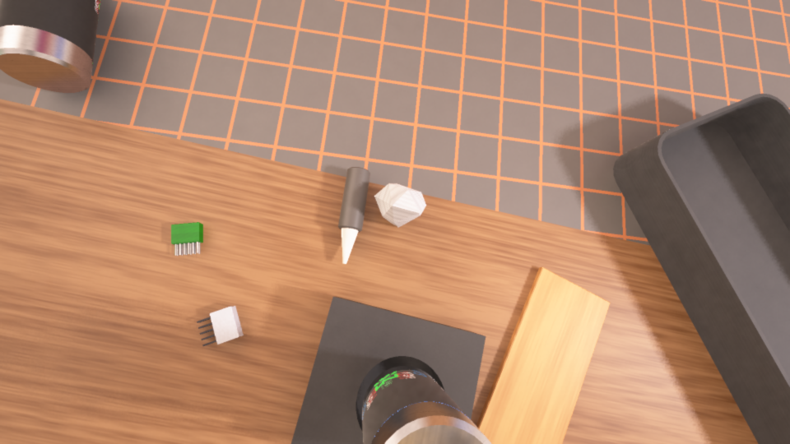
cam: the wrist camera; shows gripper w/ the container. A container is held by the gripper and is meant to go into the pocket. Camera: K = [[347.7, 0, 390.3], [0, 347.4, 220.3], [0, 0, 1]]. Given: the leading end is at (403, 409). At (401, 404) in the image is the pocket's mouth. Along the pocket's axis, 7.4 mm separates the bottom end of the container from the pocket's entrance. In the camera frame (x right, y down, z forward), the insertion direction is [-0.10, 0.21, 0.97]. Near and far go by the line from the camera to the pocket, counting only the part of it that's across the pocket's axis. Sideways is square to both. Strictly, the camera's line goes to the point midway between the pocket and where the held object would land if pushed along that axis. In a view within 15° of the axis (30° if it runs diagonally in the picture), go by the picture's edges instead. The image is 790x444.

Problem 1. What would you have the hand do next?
It's lined up and straight, so push it straight in.
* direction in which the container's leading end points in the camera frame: [-0.10, 0.21, 0.97]
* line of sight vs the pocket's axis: 17.4°
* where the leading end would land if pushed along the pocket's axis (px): (401, 404)
